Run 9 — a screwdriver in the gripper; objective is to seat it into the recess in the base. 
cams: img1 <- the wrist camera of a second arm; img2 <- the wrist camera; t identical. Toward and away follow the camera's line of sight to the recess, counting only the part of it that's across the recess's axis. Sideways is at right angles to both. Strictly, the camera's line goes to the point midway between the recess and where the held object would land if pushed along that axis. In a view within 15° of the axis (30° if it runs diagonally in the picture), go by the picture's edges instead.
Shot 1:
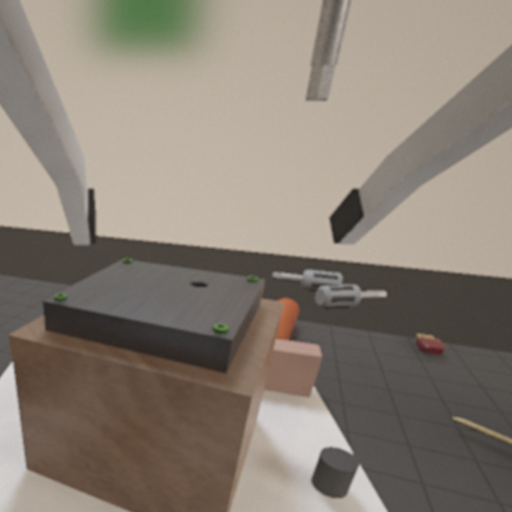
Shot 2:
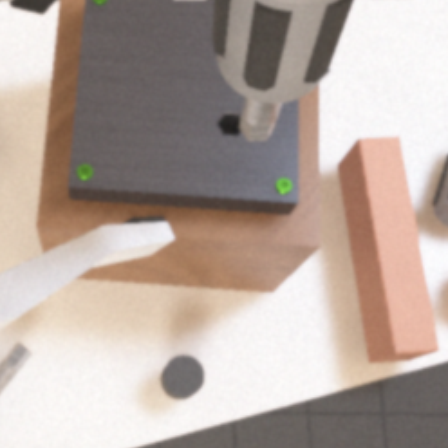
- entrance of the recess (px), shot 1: (198, 284)
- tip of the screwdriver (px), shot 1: (316, 100)
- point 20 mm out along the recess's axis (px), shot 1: (203, 242)
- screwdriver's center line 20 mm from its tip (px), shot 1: (331, 27)
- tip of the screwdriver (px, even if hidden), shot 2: (256, 128)
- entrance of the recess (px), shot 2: (231, 123)
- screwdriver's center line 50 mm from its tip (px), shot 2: (281, 16)
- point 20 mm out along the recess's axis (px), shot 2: (240, 98)
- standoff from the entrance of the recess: 73.7 mm
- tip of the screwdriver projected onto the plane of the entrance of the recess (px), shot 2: (214, 217)
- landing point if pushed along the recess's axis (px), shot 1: (273, 299)

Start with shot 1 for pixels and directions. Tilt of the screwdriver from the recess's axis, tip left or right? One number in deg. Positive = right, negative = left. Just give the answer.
1

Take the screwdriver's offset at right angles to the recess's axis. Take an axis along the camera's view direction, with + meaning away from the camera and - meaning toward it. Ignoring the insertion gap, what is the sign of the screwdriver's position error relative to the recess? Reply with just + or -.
-

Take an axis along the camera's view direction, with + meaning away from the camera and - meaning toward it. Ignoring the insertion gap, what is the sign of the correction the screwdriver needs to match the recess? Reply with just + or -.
+

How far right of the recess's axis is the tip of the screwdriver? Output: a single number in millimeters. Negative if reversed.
33.9

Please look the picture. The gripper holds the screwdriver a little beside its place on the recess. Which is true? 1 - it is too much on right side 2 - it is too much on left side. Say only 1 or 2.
1

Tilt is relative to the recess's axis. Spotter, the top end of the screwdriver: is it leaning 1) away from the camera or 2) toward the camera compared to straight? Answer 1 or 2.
2

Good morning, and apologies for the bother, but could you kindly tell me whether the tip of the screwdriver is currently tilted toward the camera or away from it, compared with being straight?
Away

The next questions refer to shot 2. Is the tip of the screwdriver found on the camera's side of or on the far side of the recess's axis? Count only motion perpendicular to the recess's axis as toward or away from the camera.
camera's side

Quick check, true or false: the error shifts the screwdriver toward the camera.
True
